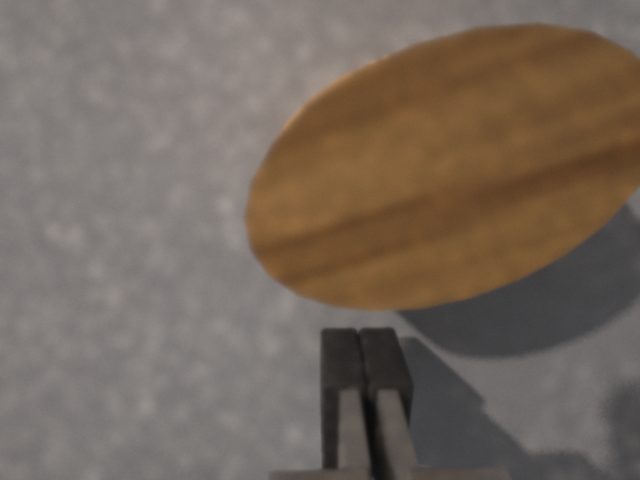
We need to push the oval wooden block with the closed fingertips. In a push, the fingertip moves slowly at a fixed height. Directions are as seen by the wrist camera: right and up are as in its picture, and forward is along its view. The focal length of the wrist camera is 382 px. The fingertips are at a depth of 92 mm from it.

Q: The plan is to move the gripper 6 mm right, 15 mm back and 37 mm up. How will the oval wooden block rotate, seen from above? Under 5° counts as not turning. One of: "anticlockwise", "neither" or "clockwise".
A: neither

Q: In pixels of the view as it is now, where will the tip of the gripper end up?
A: (390, 213)

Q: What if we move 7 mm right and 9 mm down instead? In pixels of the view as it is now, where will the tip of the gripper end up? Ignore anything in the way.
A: (383, 407)

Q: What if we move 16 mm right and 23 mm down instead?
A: (424, 464)

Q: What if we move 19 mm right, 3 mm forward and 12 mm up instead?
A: (431, 320)
